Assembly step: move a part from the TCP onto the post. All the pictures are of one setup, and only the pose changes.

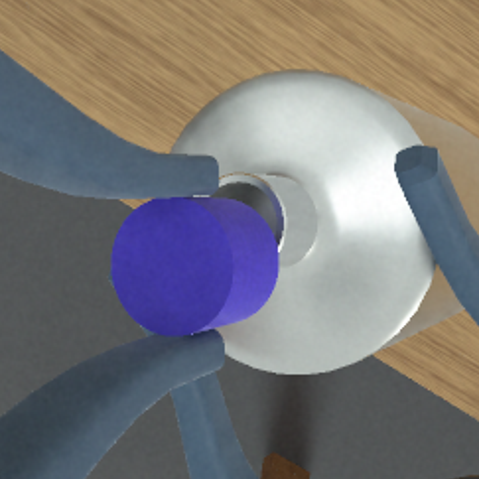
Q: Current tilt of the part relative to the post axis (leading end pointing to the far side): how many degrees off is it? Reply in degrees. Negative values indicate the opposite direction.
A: 0
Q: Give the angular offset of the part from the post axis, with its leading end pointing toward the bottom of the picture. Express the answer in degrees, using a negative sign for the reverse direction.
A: 0
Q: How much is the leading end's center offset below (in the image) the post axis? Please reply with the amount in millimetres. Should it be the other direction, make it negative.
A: 6.2
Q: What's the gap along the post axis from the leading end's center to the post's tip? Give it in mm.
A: 5.1 mm

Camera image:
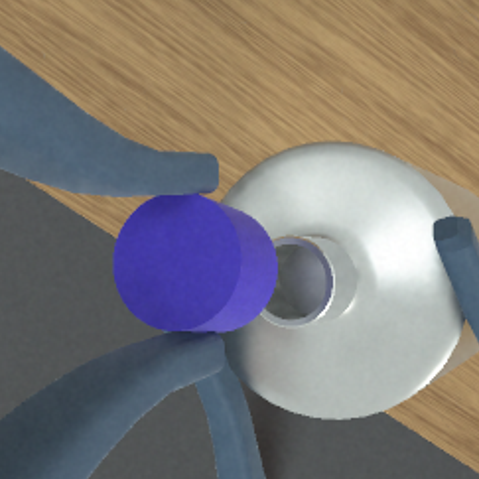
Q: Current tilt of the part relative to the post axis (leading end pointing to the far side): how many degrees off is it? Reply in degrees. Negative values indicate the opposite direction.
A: 3
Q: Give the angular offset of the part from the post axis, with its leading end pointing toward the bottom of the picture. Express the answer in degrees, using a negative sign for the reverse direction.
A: 5
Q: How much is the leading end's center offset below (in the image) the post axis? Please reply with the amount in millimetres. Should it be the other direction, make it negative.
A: -2.9
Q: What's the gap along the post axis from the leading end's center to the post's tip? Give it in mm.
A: 24.5 mm

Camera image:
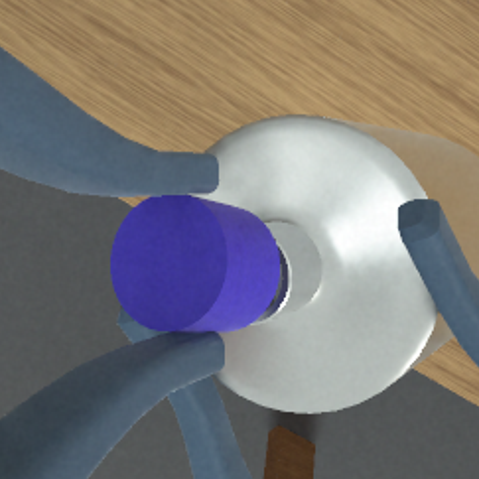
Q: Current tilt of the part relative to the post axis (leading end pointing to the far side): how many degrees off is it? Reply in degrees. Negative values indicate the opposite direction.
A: -2
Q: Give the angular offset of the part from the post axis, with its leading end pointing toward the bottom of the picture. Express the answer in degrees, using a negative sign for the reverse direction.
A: 9
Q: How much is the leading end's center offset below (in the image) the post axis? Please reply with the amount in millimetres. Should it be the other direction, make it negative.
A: -2.0
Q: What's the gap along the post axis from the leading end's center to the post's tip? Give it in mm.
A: 8.3 mm
